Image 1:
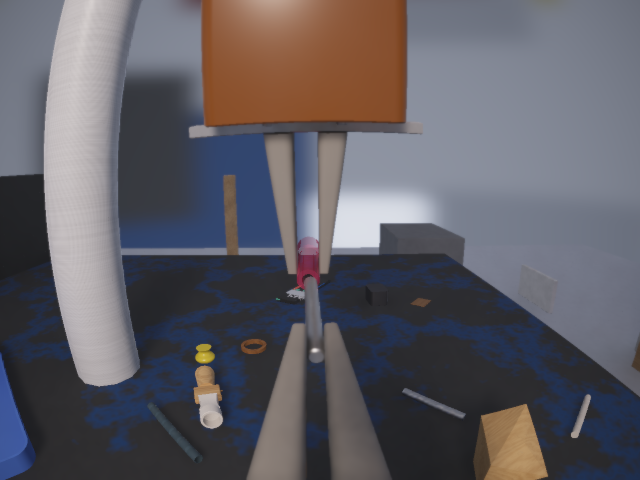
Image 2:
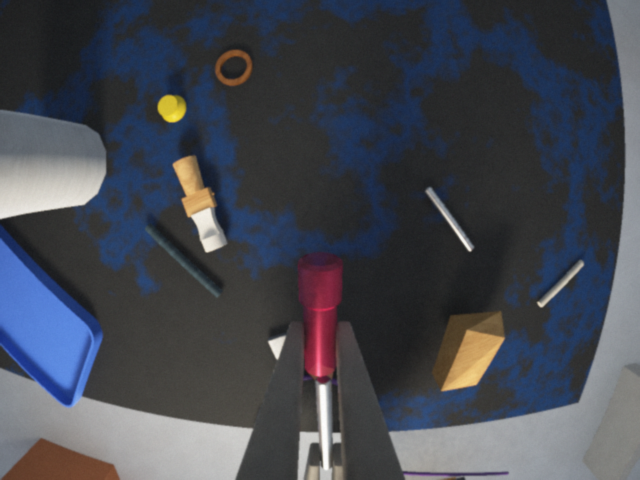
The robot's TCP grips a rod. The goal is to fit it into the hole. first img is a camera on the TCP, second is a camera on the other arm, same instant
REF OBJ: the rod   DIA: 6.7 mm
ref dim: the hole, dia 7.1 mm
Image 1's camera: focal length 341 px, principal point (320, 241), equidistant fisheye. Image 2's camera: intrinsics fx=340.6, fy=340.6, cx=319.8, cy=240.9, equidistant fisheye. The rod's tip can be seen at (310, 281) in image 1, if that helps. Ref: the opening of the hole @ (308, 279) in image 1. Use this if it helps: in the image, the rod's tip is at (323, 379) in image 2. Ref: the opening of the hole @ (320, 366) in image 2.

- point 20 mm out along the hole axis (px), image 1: (307, 298)
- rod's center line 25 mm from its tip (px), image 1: (312, 305)
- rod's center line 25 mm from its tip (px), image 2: (324, 419)
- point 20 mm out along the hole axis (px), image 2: (320, 399)
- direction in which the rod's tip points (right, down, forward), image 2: [-0.03, -0.95, -0.30]
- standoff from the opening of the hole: 5.8 mm
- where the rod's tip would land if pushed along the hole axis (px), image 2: (323, 369)
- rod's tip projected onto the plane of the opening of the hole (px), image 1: (310, 276)
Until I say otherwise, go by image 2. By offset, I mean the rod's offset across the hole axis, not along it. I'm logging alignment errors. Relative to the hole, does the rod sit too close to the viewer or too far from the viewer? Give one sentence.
It sits too close to the viewer.
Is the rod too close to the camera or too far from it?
Too close
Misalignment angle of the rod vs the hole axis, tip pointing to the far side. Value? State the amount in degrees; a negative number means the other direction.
2.2
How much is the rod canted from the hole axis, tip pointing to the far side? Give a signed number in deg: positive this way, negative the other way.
2.2
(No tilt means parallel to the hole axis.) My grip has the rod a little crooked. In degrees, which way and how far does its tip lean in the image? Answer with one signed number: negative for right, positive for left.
2.0°
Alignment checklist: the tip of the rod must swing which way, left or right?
right
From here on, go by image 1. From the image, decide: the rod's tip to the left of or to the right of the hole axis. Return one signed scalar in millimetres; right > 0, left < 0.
1.2
